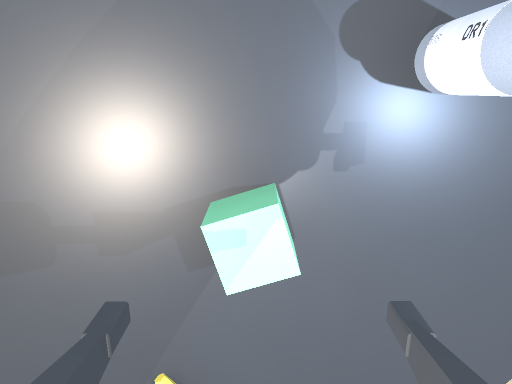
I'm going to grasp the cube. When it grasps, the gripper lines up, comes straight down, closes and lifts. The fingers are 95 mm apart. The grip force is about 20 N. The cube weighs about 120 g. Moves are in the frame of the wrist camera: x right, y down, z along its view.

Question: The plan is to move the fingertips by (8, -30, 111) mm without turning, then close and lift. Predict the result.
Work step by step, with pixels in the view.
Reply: Open fingertips: (198, 213) and (338, 213)
Their height above the table: 31 mm
Way in: clear.
The fingers overlap it by 20 mm from their tips.
Width at the pads: 51 mm
Once gripped, the pads press on it head-on.
Weight: about 120 g
Center of mass: (252, 235), 21 mm horizontally from the middle of where it's gripped
The pads can hold that.
Answer: It's held firmly, and lifts cleanly.

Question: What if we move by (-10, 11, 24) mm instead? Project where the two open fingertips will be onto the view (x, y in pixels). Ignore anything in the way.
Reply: (126, 318) and (344, 317)

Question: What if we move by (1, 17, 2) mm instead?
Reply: (134, 355) and (387, 355)

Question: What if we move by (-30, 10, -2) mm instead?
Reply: (45, 341) and (306, 341)

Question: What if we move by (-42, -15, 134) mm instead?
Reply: (137, 231) and (264, 231)

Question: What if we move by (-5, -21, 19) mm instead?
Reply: (133, 247) and (358, 247)

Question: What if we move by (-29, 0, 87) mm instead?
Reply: (133, 264) and (288, 264)

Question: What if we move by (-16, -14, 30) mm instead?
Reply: (116, 259) and (326, 258)

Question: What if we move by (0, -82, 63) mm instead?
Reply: (170, 122) and (344, 121)
